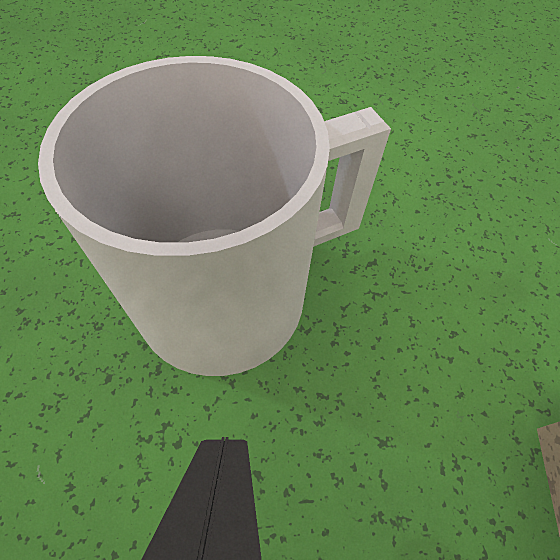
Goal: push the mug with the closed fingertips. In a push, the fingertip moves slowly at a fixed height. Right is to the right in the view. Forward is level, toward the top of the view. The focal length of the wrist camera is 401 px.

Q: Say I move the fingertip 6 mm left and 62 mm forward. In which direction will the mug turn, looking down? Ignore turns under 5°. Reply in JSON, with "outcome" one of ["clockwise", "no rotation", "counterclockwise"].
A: {"outcome": "no rotation"}

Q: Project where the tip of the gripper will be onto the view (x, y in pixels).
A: (220, 239)

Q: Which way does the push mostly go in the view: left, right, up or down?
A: up

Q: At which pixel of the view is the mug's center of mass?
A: (226, 241)
